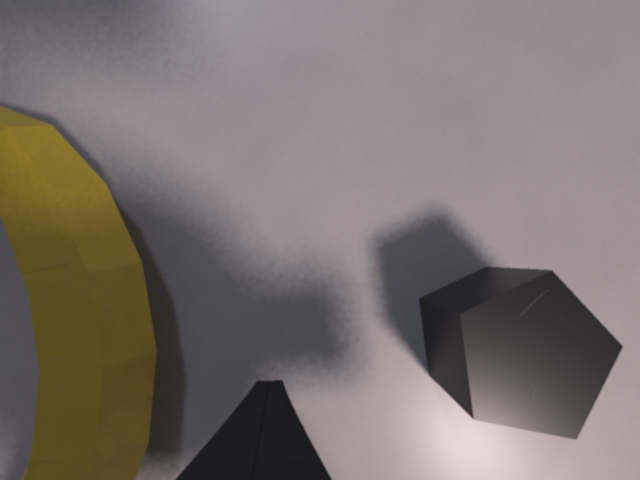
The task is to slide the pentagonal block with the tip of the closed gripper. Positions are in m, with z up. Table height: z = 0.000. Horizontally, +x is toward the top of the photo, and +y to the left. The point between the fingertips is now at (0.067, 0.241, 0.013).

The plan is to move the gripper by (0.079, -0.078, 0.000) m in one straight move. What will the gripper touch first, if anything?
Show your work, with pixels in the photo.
Path of the gripper's tip: (270, 387) to (572, 78)
Height above the table: 0.013 m to 0.013 m
After 0.044 m, a finger hits the pentagonal block at (462, 326).
Answer: The pentagonal block

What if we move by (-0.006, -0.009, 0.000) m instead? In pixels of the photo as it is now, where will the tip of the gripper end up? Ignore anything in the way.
(307, 413)

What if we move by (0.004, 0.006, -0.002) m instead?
(248, 367)
